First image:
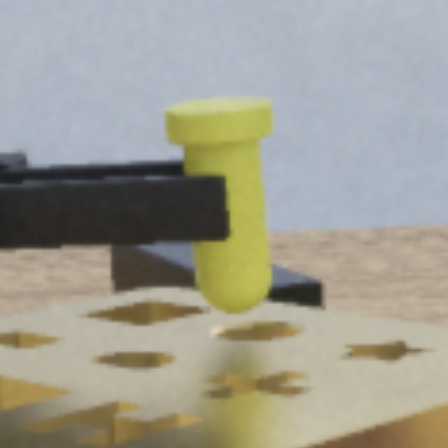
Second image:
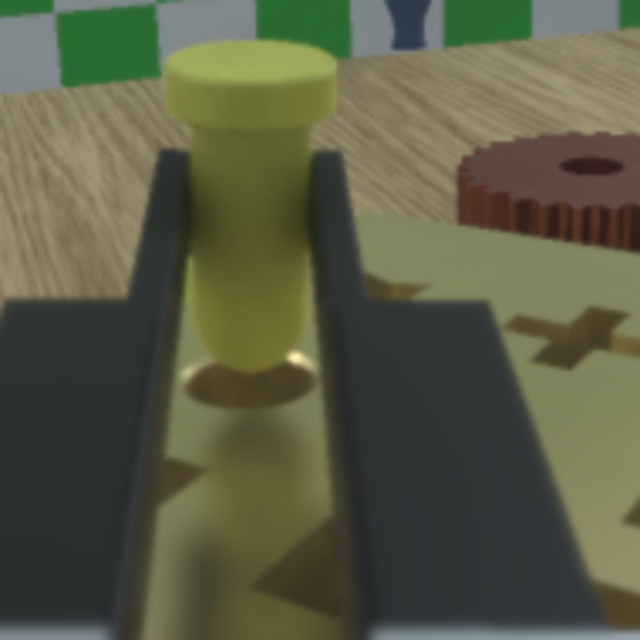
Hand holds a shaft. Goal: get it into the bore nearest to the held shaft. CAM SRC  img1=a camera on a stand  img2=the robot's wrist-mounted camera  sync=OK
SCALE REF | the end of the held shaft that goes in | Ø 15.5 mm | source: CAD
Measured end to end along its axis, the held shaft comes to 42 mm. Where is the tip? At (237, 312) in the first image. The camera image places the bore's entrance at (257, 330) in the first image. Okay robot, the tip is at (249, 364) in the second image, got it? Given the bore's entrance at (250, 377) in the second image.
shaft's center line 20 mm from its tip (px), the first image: (227, 216)
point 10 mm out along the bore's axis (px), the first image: (255, 282)
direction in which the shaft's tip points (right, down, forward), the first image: [0.07, 0.94, 0.33]
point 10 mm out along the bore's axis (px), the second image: (246, 311)
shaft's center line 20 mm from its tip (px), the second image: (250, 226)
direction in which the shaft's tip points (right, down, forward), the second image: [0.00, 0.93, 0.36]
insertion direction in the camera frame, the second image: [0.05, 0.94, 0.33]
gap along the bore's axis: 3.9 mm
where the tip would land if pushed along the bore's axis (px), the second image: (251, 390)
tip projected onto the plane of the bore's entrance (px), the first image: (237, 331)

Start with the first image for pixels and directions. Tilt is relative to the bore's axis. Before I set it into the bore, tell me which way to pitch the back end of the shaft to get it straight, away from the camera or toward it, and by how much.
Away from the camera by 3°

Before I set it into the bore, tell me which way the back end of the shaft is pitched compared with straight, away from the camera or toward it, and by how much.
Toward the camera by 3°

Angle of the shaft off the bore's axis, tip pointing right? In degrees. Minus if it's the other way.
3

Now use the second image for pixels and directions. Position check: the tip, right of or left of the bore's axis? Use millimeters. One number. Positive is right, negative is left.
0.0

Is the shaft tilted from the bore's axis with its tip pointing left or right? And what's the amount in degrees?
3° left
